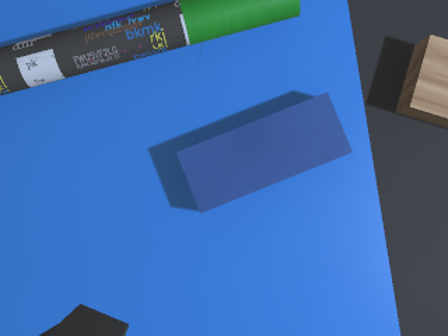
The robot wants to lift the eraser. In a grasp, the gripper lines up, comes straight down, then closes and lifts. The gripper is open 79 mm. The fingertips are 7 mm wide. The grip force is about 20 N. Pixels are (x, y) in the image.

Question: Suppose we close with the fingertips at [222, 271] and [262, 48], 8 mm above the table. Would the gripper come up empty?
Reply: No.
